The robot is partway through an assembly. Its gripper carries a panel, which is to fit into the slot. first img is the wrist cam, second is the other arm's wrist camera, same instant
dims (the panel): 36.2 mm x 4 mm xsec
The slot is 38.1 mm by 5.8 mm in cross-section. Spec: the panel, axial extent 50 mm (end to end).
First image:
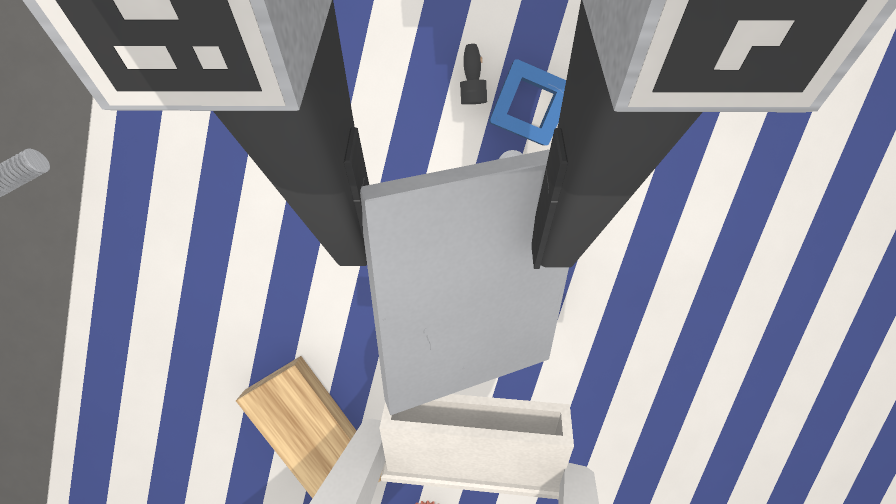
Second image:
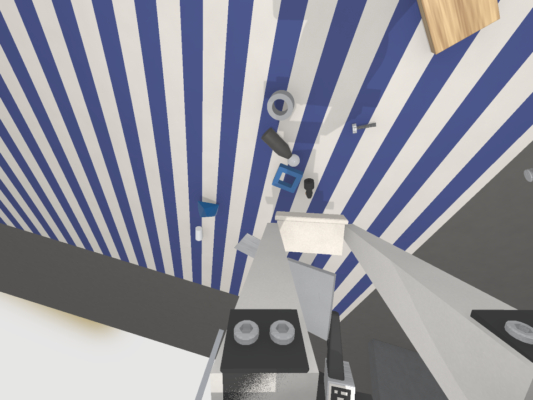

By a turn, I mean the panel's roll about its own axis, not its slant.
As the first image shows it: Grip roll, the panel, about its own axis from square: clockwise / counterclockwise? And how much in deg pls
counterclockwise, 24°

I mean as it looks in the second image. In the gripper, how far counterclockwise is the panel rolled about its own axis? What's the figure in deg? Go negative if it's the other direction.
-24
